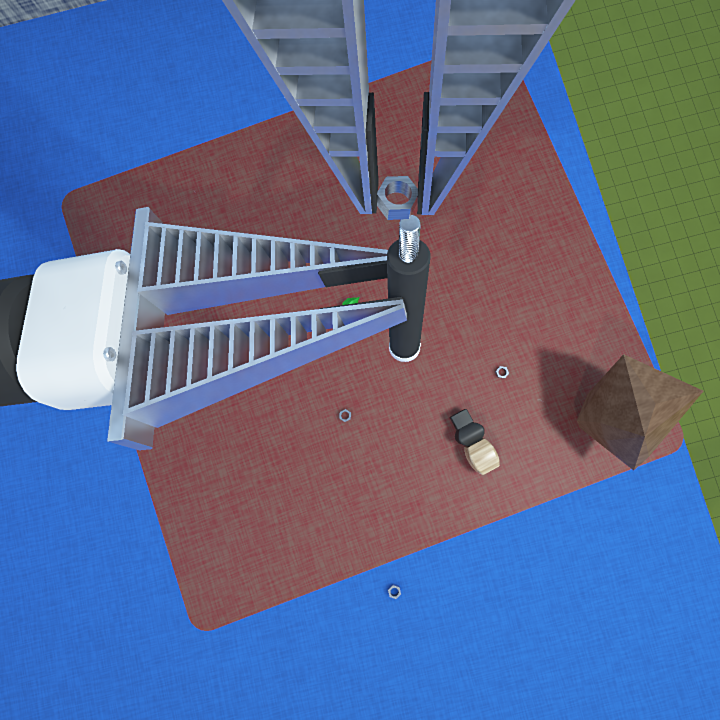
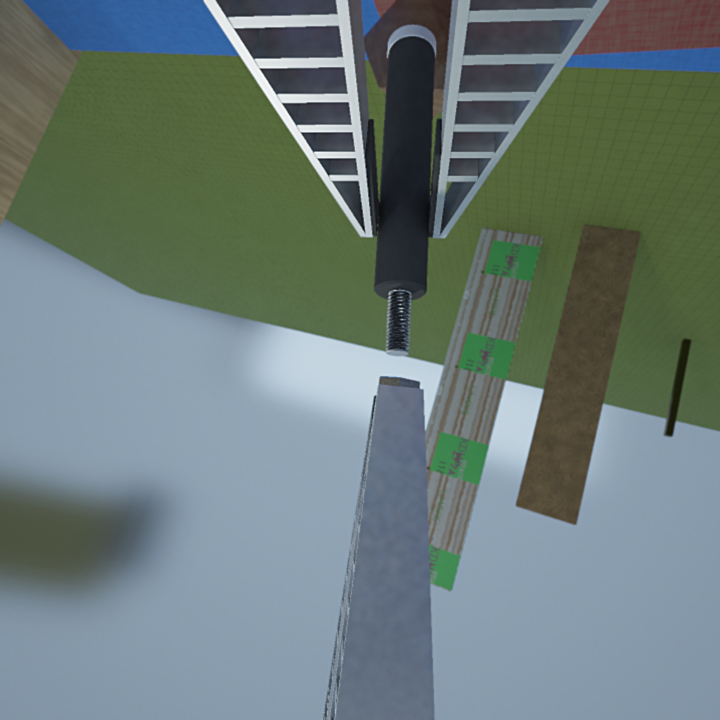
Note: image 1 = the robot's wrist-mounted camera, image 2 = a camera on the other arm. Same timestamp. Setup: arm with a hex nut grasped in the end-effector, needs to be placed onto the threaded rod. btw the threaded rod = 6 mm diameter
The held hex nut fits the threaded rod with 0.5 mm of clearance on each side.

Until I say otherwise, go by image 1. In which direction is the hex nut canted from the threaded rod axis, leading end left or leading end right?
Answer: Left
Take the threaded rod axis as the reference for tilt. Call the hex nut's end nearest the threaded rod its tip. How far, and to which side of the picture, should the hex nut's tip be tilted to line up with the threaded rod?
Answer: 4° to the right
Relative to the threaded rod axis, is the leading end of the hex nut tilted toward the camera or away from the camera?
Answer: Away
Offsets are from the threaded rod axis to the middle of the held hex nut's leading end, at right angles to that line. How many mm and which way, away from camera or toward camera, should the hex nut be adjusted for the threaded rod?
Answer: 0.8 mm toward the camera.
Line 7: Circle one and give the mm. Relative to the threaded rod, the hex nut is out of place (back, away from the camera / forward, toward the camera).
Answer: Back, away from the camera, 0.8 mm
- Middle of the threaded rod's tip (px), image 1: [410, 223]
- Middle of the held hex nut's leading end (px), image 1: [396, 203]
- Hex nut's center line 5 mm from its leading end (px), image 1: [398, 192]
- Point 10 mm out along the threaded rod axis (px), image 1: [411, 199]
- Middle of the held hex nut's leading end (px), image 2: [400, 379]
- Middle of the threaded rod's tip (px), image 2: [397, 353]
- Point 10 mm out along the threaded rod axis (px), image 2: [395, 393]
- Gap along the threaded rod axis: 7.3 mm
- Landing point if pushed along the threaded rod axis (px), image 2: [401, 350]
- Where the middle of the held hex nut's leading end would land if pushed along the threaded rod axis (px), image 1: [396, 220]
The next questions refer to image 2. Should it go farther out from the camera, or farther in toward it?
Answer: Farther out from the camera, 3.6 mm.
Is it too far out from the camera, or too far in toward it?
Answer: Too far in toward the camera, 3.6 mm.
